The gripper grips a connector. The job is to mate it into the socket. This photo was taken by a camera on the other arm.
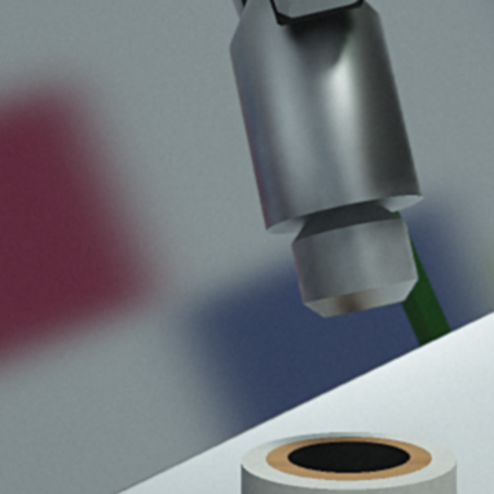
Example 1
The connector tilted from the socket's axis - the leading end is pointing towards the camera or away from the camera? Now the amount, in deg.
Towards, 1°

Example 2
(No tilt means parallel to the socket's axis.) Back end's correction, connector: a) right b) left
a

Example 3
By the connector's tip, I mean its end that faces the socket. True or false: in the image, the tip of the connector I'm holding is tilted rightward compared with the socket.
True

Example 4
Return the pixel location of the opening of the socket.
[348, 455]

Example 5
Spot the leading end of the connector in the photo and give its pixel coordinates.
[364, 308]

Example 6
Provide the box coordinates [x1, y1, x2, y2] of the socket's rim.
[287, 441, 410, 473]

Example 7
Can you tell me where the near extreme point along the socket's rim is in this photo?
[348, 473]

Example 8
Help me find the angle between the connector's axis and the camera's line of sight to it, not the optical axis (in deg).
89°

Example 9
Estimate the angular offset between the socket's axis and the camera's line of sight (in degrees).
76°

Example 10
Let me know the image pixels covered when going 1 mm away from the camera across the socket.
1.9

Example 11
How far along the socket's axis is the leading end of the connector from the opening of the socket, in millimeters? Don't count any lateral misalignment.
21 mm

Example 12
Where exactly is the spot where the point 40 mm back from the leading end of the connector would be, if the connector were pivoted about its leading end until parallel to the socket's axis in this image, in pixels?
[363, 42]

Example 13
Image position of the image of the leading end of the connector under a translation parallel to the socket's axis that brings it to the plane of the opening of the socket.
[364, 452]

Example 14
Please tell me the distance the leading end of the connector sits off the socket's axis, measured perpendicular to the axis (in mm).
3 mm
